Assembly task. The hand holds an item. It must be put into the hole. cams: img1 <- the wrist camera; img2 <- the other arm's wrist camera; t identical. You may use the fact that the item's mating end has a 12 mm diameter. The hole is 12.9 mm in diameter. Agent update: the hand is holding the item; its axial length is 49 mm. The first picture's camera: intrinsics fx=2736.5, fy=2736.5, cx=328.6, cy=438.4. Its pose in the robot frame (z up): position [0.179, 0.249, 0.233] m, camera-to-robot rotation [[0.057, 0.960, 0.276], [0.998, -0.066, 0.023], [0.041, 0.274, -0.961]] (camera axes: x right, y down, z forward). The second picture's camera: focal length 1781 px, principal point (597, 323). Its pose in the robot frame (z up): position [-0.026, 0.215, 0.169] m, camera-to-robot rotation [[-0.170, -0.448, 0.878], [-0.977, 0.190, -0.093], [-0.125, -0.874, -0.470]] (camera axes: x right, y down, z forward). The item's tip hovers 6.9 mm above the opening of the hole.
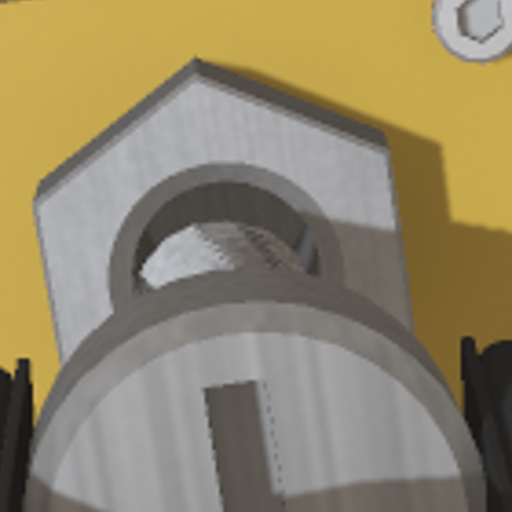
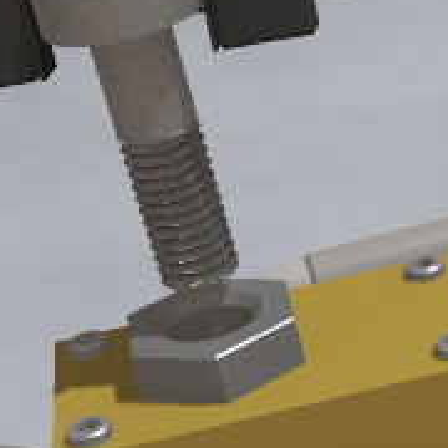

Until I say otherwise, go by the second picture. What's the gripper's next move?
It's lined up and straight, so slide it straight in.
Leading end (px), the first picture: (222, 306)
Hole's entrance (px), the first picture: (226, 279)
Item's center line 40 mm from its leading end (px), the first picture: (249, 482)
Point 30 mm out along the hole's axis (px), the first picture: (229, 393)
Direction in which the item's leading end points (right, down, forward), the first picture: [-0.07, -0.27, 0.96]
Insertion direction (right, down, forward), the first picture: [-0.04, -0.27, 0.96]
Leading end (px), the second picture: (201, 273)
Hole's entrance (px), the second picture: (209, 315)
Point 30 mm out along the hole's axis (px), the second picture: (161, 130)
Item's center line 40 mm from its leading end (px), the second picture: (125, 18)
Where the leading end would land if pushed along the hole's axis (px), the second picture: (211, 314)
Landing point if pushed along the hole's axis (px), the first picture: (221, 283)
